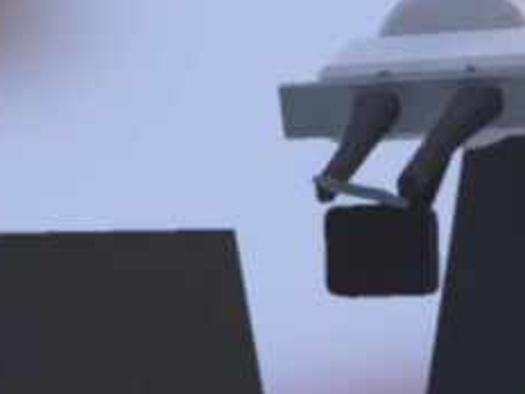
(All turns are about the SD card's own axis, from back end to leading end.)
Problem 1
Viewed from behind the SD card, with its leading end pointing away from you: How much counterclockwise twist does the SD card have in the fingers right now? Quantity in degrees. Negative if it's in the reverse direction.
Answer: 13
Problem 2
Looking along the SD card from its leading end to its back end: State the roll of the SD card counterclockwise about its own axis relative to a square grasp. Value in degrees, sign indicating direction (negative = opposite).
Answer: -13
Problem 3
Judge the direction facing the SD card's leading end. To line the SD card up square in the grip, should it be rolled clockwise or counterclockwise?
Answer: counterclockwise
